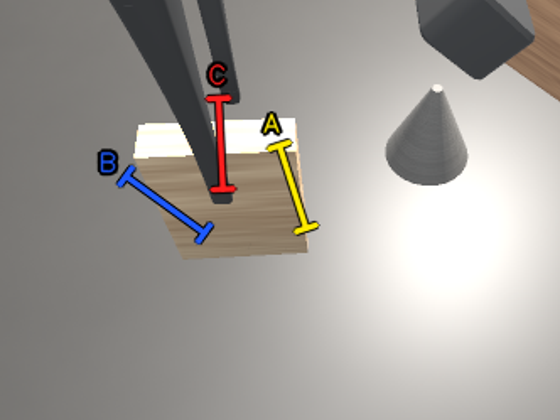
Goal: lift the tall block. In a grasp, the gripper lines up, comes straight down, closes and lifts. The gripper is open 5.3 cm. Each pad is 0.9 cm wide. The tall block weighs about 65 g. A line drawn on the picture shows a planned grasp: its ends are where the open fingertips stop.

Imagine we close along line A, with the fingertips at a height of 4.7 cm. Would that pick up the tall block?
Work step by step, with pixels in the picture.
Open fingertips: (279, 145) and (306, 228)
Way in: clear.
The fingers overlap it by 3.9 cm from their tips.
Width at the pads: 1.9 cm
Once gripped, the pads press on it about 5° from head-on.
Weight: about 65 g
Center of mass: (233, 196), 3.1 cm horizontally from the middle of where it's gripped
The pads can hold that.
Answer: Yes.
